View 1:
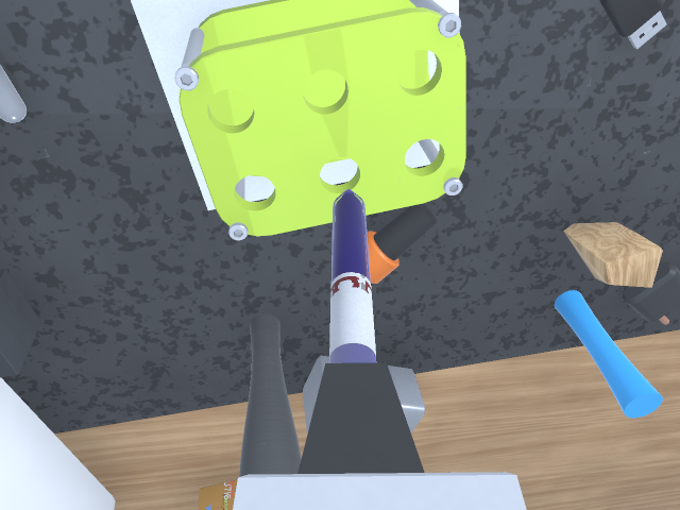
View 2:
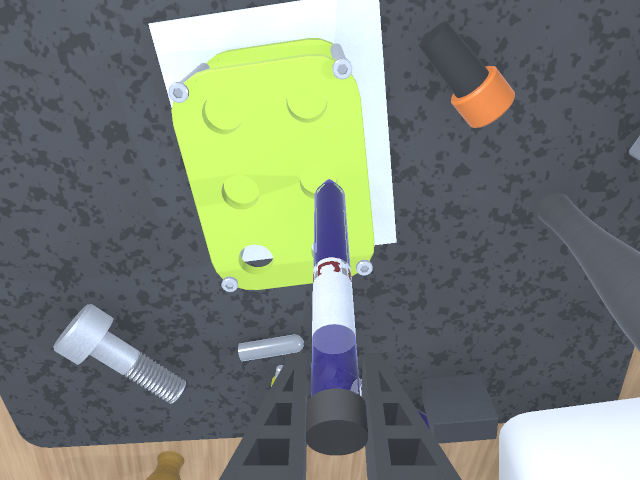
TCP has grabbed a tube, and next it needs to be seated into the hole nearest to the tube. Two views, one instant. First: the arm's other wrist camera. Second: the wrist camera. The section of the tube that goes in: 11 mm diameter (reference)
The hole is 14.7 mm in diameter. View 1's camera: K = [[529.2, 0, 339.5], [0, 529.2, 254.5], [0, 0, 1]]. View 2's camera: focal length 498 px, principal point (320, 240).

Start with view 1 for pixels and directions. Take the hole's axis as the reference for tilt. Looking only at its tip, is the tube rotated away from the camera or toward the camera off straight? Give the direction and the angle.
Away from the camera, 3°
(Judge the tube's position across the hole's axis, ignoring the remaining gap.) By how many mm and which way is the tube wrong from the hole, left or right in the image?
1.1 mm right
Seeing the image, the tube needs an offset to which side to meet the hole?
The left
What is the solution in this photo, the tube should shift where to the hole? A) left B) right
A
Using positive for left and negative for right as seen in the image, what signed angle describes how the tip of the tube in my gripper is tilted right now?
-8°
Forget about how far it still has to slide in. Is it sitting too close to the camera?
No
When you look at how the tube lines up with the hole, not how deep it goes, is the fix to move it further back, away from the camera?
No
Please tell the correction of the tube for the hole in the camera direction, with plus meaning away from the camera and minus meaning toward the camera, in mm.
-4.3 mm
